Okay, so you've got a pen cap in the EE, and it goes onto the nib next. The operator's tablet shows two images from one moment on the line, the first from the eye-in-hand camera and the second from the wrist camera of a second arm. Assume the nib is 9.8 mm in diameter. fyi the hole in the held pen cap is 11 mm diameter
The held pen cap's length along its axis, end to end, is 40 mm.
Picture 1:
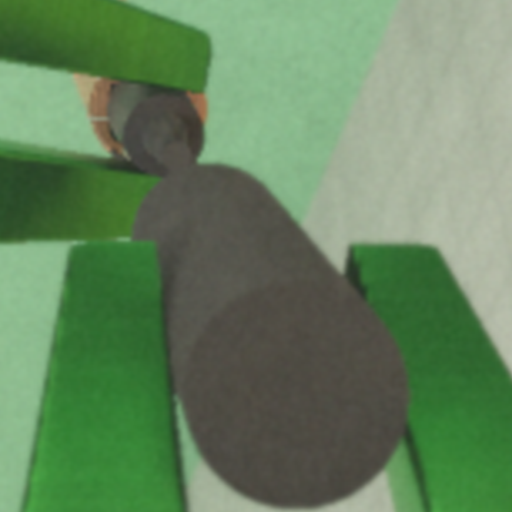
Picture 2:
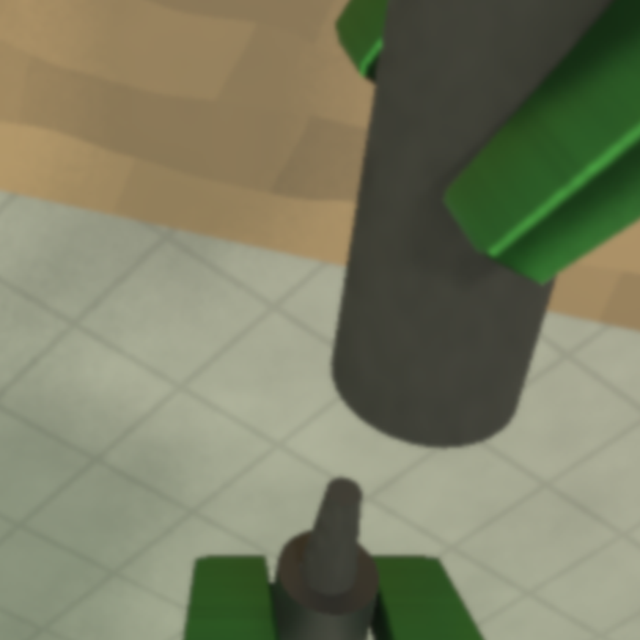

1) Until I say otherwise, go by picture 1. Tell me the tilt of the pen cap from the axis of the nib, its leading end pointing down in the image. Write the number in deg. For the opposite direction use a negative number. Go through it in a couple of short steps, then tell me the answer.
Leading end at (209, 241)
30 mm back along its center line: (267, 344)
If it were straight, that would be at (272, 353)
The difference has a component of 8.9 px up in the image
At about 14.12 px/mm, that's 8.9 / 14.12 = 0.6 mm
Its tail end leans asin(0.6 / 30) = 1° that way, so its leading end points down in the image
So: 1

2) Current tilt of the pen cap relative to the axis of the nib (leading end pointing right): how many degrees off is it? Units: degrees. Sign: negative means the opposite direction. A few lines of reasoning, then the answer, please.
Leading end at (209, 241)
30 mm back along its center line: (267, 344)
If it were straight, that would be at (272, 353)
The difference has a component of 5.0 px left
At about 14.01 px/mm, that's 5.0 / 14.01 = 0.4 mm
Its tail end leans asin(0.4 / 30) = 1° that way, so its leading end points right
So: 1

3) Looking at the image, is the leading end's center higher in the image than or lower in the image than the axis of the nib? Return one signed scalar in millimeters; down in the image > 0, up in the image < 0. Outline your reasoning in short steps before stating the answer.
Leading end at (209, 241), nib at (176, 156)
Gap along the axis ≈ 10.1 mm
Pushed straight on, it lands at (194, 213)
Its miss has a component of 57.7 px down in the image
Scale that way ≈ 10.14 px/mm
Offset = 57.7 / 10.14 = 5.7 mm
So: 5.7
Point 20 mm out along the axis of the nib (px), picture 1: (206, 204)
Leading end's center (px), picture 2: (423, 379)
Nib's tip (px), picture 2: (344, 490)
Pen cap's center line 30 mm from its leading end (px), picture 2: (498, 47)
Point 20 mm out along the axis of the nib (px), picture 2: (382, 307)
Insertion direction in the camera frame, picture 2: [-0.03, 0.81, 0.59]
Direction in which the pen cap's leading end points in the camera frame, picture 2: [-0.01, 0.80, 0.60]
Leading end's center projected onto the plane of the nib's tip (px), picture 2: (402, 465)

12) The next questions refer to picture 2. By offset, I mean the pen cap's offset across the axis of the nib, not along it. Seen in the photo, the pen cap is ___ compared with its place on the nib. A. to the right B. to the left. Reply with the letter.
A

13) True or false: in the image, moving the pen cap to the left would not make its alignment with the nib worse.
True
